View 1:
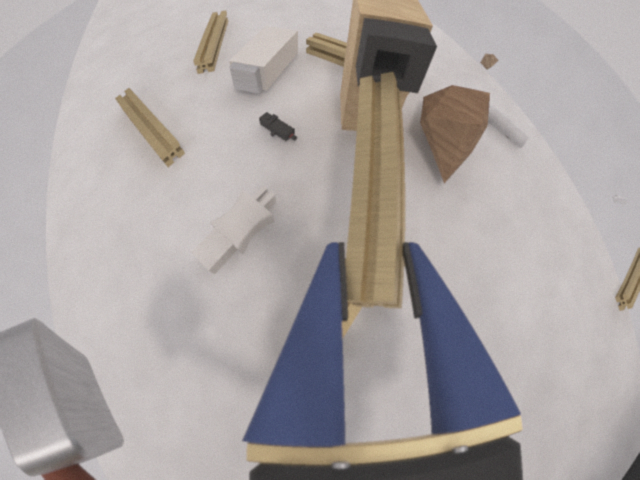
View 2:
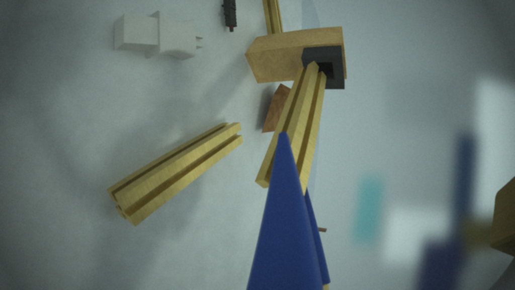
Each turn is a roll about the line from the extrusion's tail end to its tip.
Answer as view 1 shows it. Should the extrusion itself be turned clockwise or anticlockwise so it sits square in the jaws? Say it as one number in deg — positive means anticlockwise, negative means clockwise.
-25
